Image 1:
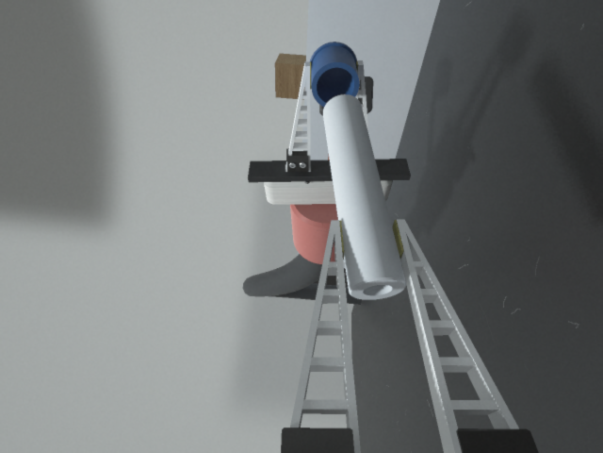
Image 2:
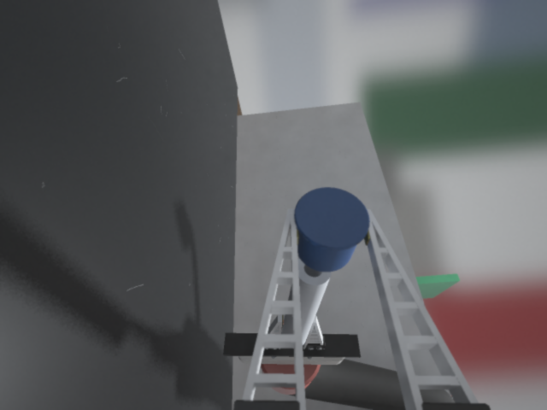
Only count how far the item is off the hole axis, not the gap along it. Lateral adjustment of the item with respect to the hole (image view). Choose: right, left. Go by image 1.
Left
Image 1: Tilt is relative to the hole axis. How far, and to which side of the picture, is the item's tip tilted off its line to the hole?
2.2° to the left
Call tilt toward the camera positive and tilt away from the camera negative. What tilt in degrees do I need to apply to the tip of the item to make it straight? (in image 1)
-8.5°
